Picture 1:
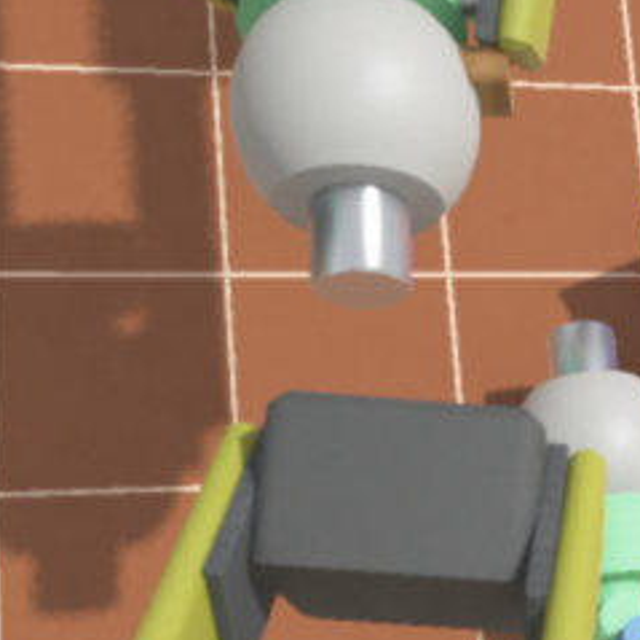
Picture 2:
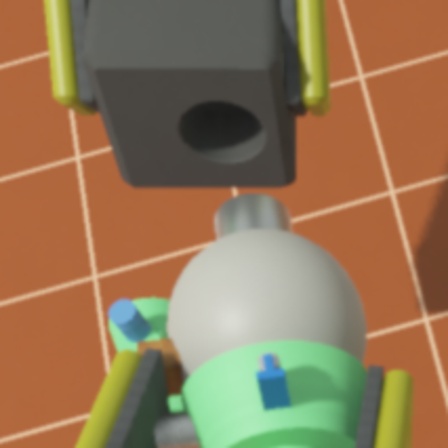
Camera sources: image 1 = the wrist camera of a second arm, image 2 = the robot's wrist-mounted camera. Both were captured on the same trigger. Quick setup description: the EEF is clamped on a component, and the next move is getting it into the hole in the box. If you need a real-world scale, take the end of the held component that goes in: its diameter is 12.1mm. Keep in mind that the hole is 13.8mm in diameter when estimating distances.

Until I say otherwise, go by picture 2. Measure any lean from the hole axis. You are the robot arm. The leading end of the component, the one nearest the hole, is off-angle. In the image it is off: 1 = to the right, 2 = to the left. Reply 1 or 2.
2
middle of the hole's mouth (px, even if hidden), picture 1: (389, 435)
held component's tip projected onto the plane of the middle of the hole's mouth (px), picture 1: (345, 432)
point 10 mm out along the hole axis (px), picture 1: (397, 355)
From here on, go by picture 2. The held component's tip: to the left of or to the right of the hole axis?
right
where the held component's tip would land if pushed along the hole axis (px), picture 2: (254, 133)
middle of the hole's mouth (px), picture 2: (222, 133)
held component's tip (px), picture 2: (252, 217)
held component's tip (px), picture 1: (361, 290)
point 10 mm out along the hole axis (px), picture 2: (220, 179)
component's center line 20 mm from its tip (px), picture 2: (267, 319)
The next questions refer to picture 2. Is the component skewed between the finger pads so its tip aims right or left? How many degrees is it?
14 deg left
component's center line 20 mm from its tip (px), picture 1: (357, 136)
